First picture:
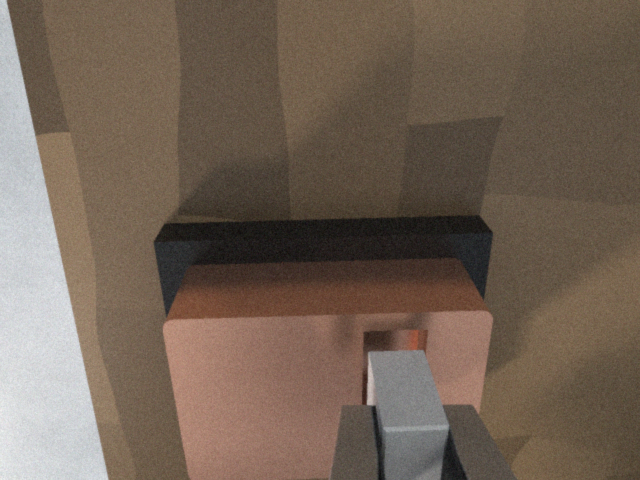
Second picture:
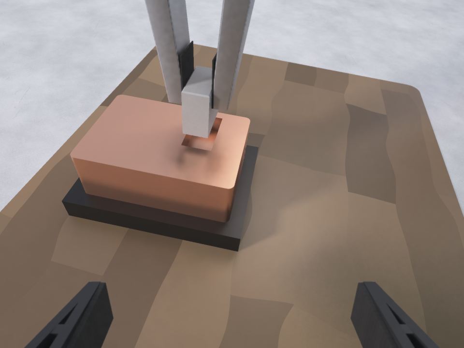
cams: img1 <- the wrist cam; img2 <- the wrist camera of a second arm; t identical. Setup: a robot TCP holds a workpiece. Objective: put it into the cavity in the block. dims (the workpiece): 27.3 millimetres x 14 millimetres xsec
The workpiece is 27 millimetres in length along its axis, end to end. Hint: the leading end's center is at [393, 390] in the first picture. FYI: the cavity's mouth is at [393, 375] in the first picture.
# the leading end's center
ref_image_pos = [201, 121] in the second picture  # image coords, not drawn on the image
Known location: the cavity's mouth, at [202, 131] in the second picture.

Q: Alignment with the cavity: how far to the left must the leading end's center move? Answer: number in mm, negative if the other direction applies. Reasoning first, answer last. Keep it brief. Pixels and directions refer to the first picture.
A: Leading end at [393, 390], cavity at [393, 375]
Gap along the axis ≈ 6.4 mm
Pushed straight in, it lands at [389, 374]
Its miss has a component of 3.2 px to the left
Scale that way ≈ 3.61 px/mm
Offset = 3.2 / 3.61 = 0.9 mm
Final answer: -0.9

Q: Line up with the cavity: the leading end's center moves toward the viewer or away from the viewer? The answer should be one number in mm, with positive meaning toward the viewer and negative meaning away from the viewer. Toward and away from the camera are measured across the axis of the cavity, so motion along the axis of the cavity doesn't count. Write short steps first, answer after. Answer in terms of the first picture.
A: The first picture: leading end at [393, 390], cavity at [393, 375]
The second picture: leading end at [201, 121], cavity at [202, 131]
Let g be the gap along the axis, d the offset away from the first picture's camera, and s the offset to the right in the first picture
s ≈ -0.9 mm
In the first picture it looks 3.8 mm out along the axis: 0.66 g + 0.75 d = 3.8
In the second picture it looks 5.3 mm out along the axis: 0.77 g - 0.64 d - 0.01 s = 5.3
Solving: g = 6.4 mm, d = -0.6 mm
Final answer: -0.6
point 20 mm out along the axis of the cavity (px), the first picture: [405, 430]
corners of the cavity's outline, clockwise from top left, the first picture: [363, 331], [427, 329], [420, 416], [361, 417]
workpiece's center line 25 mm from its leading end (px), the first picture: [411, 467]
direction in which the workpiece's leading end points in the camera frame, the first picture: [-0.03, -0.43, 0.90]
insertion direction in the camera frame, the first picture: [-0.03, -0.43, 0.90]
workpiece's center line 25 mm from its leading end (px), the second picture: [202, 83]
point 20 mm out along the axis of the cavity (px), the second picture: [203, 102]
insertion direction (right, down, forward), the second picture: [-0.08, 0.68, 0.73]
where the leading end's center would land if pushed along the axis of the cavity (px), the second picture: [201, 130]

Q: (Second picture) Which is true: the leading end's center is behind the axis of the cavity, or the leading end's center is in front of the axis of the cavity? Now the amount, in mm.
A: behind, 0.5 mm
